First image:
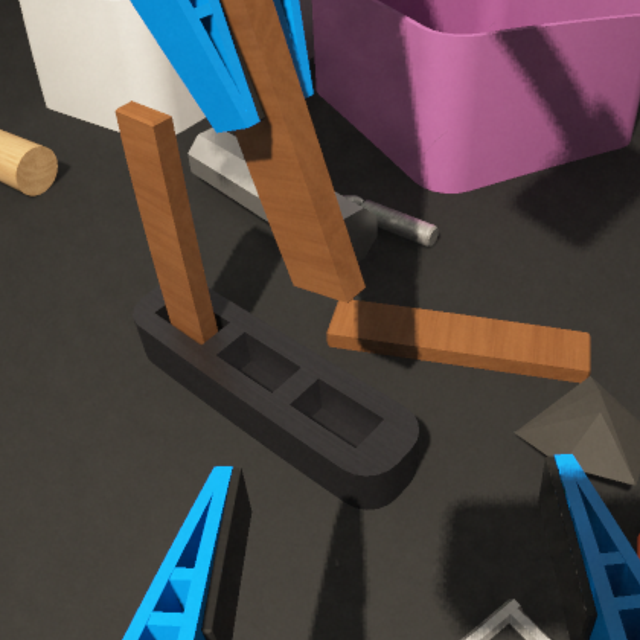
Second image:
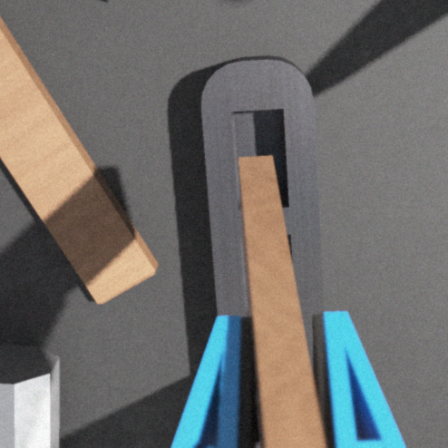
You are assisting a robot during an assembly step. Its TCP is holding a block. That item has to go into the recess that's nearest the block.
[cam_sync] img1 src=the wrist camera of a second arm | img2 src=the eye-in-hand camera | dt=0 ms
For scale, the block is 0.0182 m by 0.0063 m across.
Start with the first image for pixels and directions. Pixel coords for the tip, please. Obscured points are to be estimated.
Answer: (329,289)

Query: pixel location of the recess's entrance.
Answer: (336,411)

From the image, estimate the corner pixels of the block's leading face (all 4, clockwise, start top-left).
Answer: (299,287), (312,276), (361,291), (348,303)

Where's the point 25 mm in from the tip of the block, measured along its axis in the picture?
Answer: (296,197)

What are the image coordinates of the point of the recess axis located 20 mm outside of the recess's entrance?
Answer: (332,364)

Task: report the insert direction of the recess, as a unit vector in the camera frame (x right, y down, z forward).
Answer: [-0.01, 0.68, 0.73]

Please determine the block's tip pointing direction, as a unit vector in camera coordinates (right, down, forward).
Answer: [0.23, 0.74, 0.64]

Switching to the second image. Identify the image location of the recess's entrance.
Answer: (260,160)

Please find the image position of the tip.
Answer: (256,197)

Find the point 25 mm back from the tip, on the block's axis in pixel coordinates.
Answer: (265,268)

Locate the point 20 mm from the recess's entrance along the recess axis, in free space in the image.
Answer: (259,176)

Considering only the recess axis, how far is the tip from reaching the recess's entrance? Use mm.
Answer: 47.2 mm

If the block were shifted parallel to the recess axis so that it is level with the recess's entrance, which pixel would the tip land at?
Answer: (260,155)

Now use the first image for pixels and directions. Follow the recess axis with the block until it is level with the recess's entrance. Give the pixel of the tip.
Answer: (339,414)

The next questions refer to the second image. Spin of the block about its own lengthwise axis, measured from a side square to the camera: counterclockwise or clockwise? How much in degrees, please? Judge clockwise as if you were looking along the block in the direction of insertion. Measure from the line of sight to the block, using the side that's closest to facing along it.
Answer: 5° clockwise

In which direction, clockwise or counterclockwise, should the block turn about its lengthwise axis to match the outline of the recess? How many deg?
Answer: 1° counterclockwise

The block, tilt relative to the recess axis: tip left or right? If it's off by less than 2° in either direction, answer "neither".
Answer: Left

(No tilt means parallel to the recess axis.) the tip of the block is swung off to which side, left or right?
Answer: left

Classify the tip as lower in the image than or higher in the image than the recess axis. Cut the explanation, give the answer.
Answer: Higher

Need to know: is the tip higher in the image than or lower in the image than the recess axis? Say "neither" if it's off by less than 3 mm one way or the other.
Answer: neither

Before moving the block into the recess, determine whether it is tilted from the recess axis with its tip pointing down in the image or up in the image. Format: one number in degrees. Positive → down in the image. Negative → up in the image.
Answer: -15

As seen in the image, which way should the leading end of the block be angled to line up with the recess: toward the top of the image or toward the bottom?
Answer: bottom

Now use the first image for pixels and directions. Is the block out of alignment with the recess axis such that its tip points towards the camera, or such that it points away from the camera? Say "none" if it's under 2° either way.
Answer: Towards

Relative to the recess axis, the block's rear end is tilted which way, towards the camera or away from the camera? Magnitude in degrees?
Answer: 8° away

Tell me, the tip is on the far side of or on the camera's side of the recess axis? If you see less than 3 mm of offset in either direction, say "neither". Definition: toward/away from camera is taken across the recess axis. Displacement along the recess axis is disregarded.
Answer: neither
